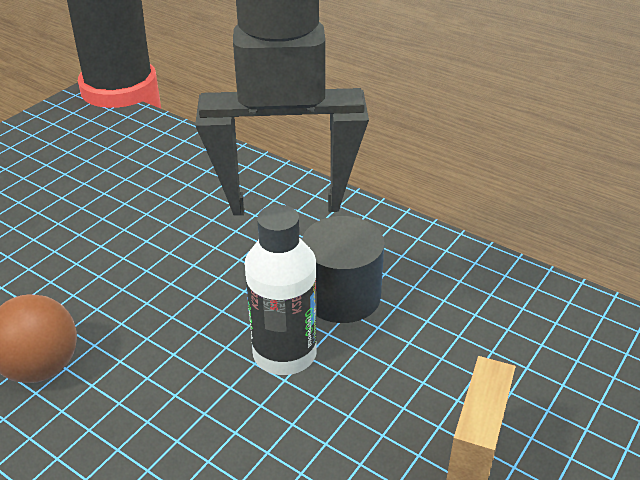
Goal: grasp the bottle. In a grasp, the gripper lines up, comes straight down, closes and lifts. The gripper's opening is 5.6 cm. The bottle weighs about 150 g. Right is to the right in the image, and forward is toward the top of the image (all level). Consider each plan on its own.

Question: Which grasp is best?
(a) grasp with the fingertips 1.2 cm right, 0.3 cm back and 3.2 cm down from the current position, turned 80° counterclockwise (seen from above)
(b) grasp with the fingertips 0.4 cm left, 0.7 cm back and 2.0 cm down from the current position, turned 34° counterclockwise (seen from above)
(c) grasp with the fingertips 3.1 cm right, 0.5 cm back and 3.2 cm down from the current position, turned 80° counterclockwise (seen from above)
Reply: (b)

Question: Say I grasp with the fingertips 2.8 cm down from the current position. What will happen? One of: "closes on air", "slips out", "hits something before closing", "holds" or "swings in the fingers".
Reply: holds

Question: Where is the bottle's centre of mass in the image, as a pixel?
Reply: (282, 298)
